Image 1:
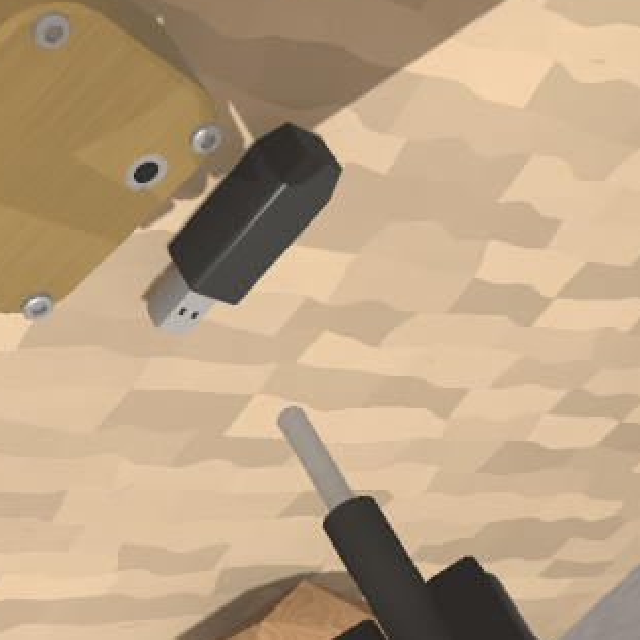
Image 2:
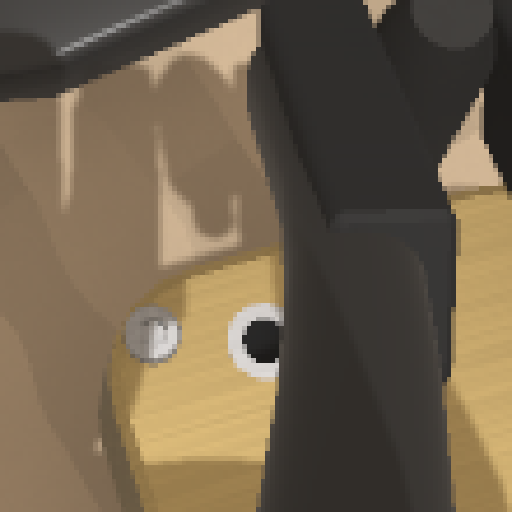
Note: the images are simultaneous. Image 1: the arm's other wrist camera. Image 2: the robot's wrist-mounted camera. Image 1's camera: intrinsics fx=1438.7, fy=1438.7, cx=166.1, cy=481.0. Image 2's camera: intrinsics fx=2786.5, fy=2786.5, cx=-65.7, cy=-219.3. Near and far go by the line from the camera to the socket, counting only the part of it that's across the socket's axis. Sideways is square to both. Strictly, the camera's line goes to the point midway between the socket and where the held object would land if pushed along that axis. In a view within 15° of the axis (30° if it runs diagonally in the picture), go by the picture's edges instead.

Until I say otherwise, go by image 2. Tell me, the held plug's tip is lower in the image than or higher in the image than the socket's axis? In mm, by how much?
3 mm lower

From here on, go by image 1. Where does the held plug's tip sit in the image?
(288, 413)

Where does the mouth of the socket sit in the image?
(146, 172)

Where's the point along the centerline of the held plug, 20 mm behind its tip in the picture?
(355, 525)

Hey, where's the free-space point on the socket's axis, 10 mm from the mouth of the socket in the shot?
(171, 213)

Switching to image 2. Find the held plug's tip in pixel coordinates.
(347, 225)

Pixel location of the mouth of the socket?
(265, 341)

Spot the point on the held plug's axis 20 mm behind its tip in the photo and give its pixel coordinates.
(385, 147)

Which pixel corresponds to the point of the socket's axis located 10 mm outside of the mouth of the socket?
(277, 317)

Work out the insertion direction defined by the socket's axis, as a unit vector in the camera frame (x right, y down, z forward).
[0.00, 0.40, 0.92]

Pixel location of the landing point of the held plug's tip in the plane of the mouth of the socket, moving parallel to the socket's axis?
(269, 368)

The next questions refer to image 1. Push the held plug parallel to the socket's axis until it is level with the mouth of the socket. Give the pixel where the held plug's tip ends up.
(138, 163)
